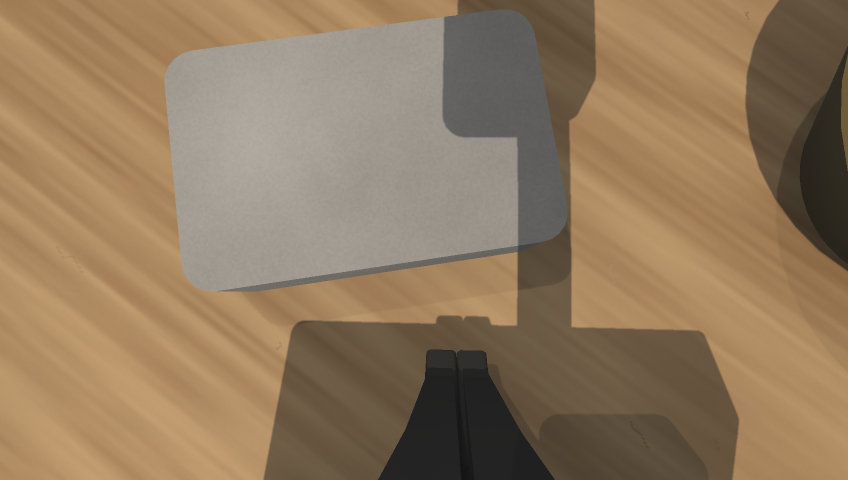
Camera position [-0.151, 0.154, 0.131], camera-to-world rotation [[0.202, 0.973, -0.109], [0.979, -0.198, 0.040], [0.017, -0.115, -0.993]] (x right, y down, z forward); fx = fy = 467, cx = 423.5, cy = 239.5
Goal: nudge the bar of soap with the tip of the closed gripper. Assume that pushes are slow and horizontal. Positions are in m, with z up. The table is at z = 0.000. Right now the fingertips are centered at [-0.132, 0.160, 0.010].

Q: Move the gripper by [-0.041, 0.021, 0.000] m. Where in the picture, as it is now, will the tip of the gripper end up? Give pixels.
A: [499, 194]

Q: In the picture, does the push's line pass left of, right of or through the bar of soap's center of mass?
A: Right of it

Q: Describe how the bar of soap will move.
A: It slides, and turns counterclockwise by about 20° (seen from above).
